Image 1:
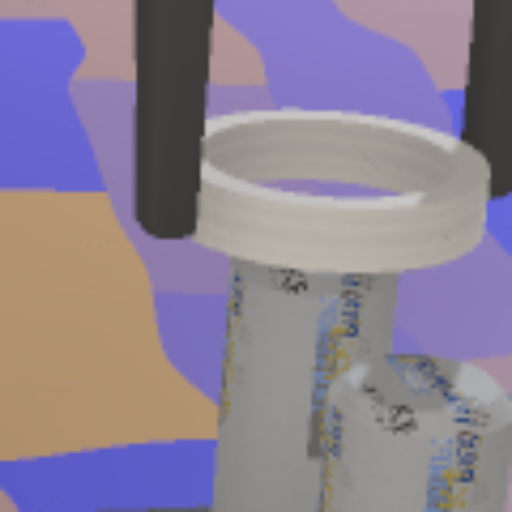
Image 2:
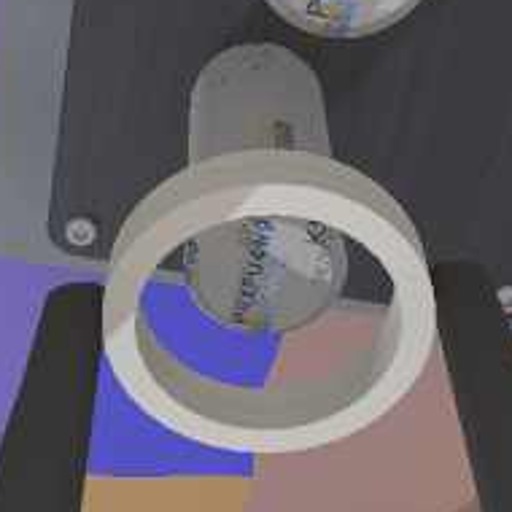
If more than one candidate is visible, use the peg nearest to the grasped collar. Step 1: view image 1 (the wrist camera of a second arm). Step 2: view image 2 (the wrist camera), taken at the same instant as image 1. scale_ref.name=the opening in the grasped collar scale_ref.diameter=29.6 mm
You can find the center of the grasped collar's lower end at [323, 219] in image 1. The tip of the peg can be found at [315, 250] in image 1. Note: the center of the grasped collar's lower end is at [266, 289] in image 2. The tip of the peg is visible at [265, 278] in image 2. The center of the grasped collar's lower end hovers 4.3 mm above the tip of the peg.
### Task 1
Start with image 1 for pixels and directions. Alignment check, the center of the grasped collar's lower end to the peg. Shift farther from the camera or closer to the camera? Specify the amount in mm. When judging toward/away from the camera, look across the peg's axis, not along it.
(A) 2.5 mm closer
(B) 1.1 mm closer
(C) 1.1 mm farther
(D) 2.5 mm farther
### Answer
C
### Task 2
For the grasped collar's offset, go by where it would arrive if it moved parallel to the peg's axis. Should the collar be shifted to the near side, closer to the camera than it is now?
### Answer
No
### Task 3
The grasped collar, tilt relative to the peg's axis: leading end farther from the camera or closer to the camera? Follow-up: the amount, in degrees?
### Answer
0°
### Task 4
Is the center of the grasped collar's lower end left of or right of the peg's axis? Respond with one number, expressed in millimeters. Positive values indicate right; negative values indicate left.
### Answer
0.6
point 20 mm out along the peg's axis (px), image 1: [329, 87]
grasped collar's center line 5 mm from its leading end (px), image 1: [327, 179]
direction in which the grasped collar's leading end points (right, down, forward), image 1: [-0.04, 0.94, 0.34]
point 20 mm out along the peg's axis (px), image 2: [271, 383]
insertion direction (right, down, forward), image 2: [-0.01, -0.61, 0.79]
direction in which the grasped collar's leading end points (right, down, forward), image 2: [-0.01, -0.61, 0.79]
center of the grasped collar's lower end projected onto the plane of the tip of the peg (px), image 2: [265, 269]
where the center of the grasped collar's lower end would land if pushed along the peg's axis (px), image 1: [320, 254]
